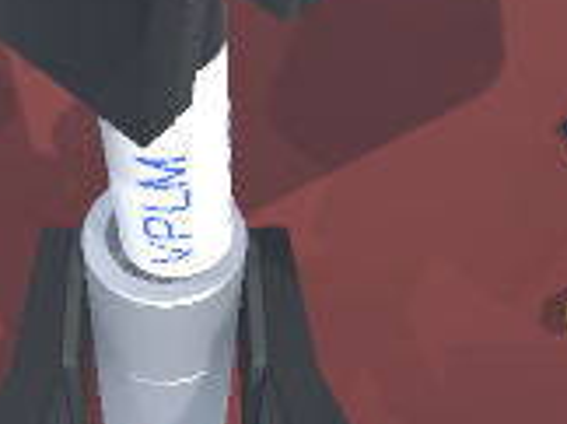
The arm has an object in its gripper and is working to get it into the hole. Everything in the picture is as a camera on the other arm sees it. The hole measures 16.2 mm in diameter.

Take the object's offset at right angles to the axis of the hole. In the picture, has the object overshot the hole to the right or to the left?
It has overshot to the right.
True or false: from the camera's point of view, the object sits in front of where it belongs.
True
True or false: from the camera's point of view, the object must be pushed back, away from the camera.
True
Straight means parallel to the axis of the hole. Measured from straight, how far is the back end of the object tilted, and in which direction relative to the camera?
4°, away from the camera
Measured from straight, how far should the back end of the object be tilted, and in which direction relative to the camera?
4°, toward the camera
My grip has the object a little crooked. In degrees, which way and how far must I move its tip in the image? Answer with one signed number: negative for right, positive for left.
4°
